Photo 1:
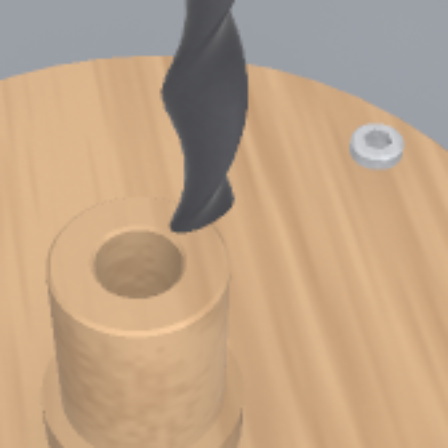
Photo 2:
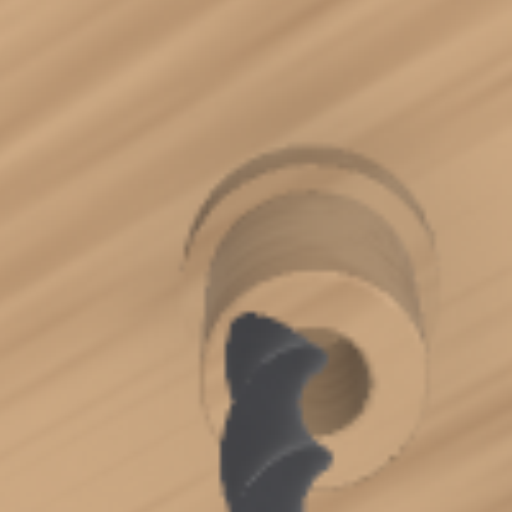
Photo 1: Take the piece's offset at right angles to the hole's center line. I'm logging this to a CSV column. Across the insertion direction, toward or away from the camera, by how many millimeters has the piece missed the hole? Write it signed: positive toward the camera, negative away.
-0.7
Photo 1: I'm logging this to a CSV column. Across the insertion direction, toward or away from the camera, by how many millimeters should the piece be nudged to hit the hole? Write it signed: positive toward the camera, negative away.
0.7
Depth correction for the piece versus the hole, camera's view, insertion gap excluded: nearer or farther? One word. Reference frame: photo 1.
nearer
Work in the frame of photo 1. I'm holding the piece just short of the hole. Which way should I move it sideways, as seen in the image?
Left.
